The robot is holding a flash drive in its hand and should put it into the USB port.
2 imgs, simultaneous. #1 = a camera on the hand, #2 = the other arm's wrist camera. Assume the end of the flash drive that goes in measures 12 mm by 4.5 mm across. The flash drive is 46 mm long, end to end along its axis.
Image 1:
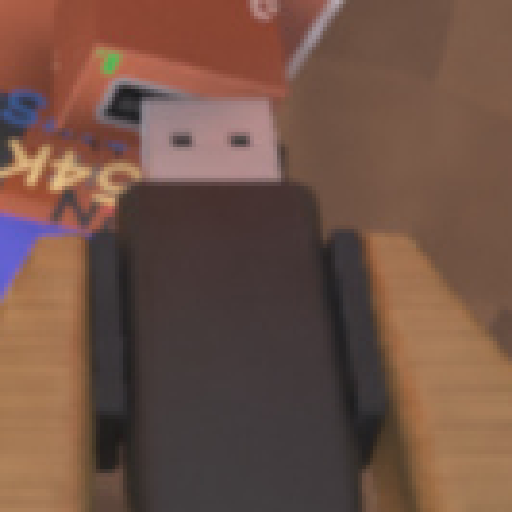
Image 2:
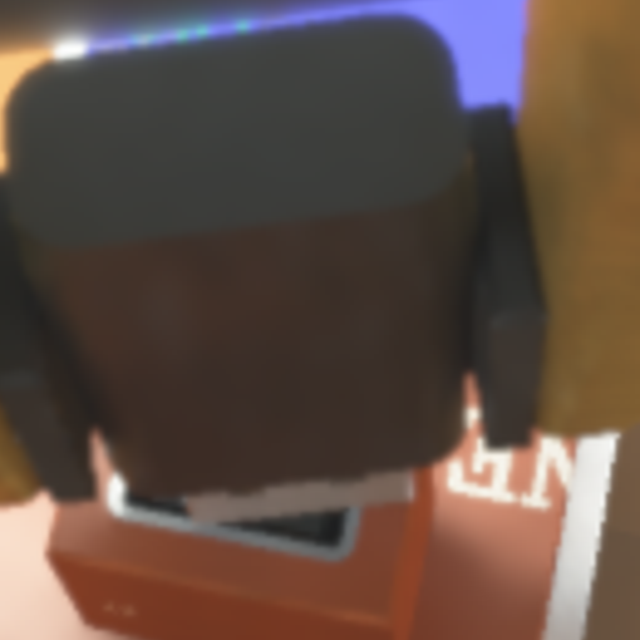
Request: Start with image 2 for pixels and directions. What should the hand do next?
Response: Roll the flash drive 19 deg clockwise, as seen from its rear end. Shift the flash drive 3.3 mm left. Then guide it straight in.
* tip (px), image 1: [204, 113]
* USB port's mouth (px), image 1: [170, 113]
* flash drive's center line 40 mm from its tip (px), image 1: [241, 482]
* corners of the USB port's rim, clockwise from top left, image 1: [119, 81], [239, 111], [219, 144], [101, 116]
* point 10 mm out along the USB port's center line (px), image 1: [176, 192]
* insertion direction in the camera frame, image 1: [0.00, -0.77, 0.64]
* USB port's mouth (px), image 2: [237, 485]
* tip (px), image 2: [297, 474]
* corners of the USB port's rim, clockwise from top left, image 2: [138, 423], [357, 465], [340, 550], [118, 505]
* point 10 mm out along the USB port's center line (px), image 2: [223, 431]
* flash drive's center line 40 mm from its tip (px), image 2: [243, 192]
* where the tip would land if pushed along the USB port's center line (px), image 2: [297, 475]
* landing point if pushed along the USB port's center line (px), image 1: [204, 112]
